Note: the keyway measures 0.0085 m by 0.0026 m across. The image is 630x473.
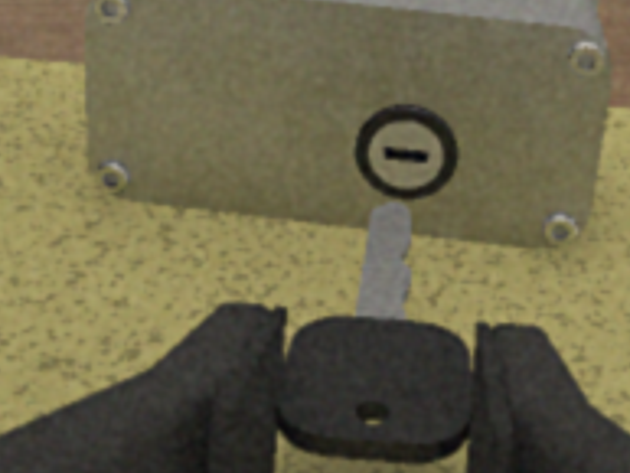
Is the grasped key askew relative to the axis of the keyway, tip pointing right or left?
Left
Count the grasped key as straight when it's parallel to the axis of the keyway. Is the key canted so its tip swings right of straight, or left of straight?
Left
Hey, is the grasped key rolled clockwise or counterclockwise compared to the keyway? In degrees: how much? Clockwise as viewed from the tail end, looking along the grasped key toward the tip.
2° counterclockwise
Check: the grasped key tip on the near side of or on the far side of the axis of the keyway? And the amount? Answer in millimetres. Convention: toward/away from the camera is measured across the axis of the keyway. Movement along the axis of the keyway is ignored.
4 mm to the near side
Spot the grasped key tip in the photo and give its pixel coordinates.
[396, 208]
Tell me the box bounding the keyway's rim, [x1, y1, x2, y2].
[382, 146, 429, 163]
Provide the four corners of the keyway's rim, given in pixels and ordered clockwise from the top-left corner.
[383, 146], [429, 151], [427, 163], [382, 158]
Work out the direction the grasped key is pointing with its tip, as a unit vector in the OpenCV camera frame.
[0.05, -0.30, 0.95]
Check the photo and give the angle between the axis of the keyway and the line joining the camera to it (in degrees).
27
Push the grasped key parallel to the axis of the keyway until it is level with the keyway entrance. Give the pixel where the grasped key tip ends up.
[409, 136]
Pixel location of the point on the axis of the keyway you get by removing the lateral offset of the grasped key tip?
[392, 228]
